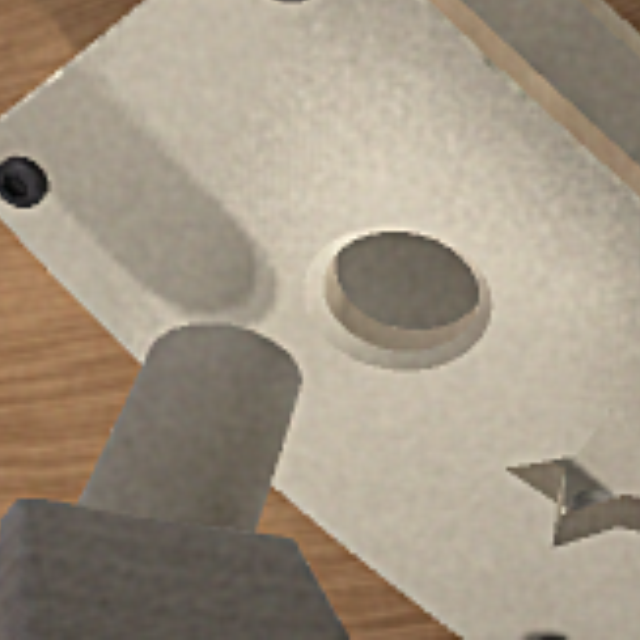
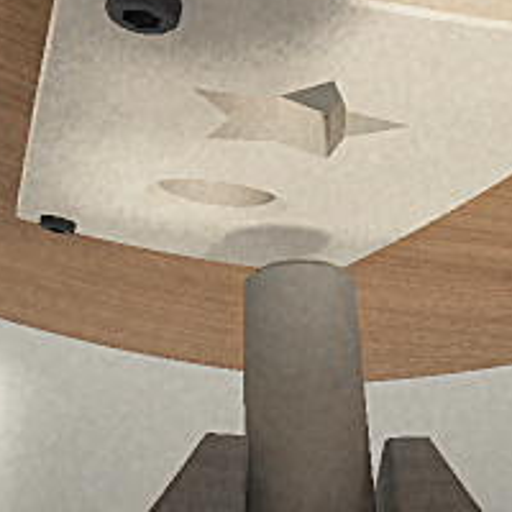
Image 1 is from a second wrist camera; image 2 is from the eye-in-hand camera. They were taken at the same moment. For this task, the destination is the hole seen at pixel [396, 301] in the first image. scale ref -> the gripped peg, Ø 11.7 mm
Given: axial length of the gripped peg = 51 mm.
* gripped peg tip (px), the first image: (226, 363)
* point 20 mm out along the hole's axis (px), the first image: (311, 458)
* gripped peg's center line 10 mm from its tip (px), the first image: (191, 455)
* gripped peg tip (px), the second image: (298, 275)
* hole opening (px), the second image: (215, 200)
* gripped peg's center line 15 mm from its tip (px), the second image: (304, 398)
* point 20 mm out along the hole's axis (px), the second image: (194, 379)
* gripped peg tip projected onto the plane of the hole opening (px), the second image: (301, 225)
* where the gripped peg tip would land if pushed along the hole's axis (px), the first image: (256, 322)

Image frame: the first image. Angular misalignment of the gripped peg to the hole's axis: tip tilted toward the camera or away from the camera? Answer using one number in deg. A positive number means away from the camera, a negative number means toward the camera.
-7

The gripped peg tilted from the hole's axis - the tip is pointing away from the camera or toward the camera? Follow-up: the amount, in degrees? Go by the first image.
toward, 7°

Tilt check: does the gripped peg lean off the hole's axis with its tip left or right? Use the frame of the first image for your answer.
left

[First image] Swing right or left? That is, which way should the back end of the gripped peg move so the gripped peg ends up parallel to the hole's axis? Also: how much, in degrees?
left, 11°

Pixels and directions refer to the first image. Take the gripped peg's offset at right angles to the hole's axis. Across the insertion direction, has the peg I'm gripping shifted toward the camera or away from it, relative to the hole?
It has shifted away from the camera.

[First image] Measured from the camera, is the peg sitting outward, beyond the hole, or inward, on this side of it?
Outward

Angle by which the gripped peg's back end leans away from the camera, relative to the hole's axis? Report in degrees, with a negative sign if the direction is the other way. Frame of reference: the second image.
-12
